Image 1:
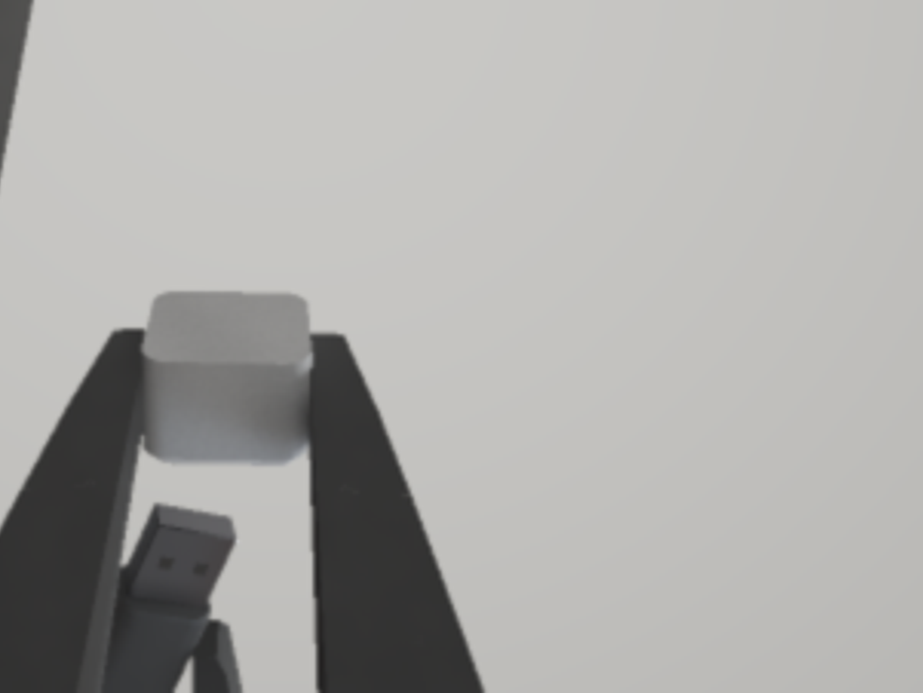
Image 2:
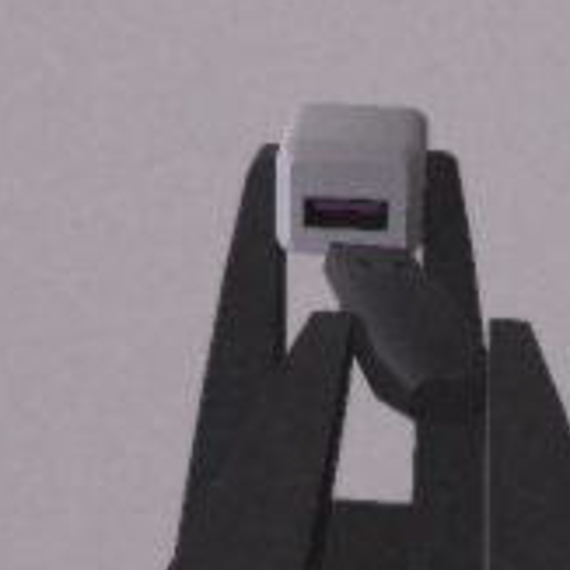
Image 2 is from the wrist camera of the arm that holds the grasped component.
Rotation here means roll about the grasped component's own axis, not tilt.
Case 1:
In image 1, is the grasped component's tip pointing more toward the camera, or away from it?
Toward
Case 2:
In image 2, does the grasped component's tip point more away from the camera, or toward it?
Away
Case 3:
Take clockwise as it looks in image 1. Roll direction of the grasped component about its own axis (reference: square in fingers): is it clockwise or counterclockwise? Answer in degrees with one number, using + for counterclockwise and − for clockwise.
+14.5
